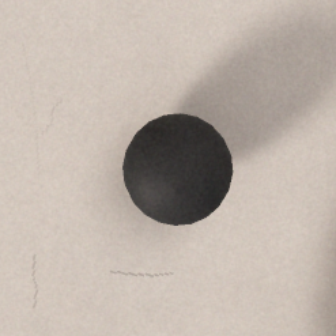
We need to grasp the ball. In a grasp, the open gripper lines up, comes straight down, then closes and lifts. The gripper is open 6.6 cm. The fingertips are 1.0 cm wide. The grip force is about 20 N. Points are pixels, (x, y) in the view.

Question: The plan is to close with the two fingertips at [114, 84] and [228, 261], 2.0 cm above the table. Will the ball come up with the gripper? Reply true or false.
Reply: true
